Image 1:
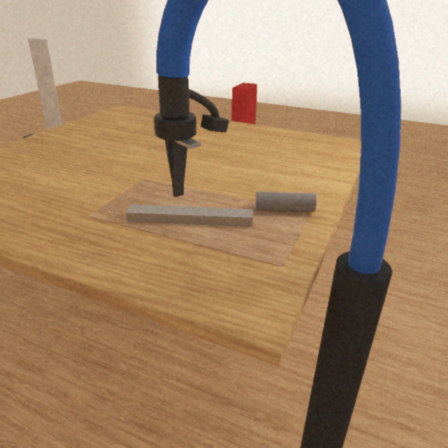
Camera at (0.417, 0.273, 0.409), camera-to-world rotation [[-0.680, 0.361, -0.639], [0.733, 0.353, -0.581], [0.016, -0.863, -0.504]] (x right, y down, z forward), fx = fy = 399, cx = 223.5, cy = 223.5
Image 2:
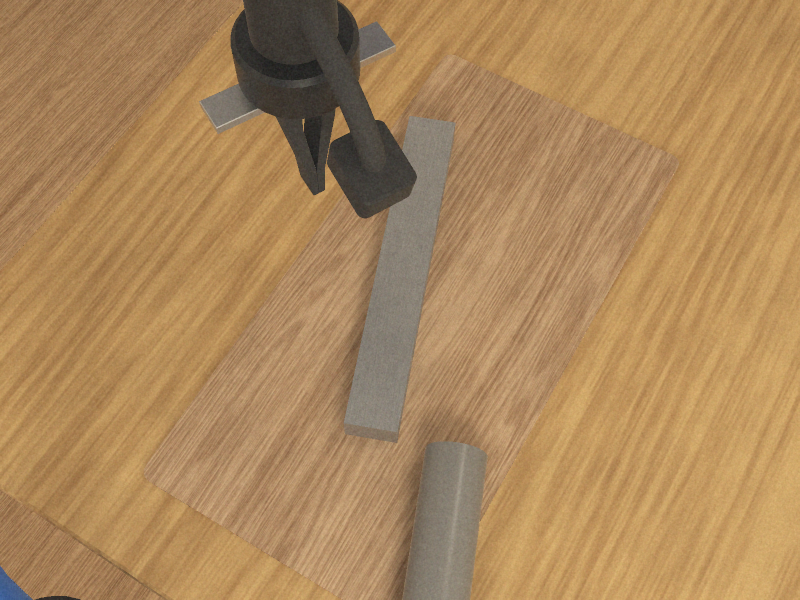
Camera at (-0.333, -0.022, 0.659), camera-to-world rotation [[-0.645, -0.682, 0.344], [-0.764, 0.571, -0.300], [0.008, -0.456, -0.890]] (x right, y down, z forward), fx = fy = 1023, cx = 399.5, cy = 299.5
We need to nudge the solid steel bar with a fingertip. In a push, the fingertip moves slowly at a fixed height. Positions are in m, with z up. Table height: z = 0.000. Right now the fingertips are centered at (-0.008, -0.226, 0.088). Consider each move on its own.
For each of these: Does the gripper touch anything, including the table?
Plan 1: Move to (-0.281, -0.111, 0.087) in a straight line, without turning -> No.
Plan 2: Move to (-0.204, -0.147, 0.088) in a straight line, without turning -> No.
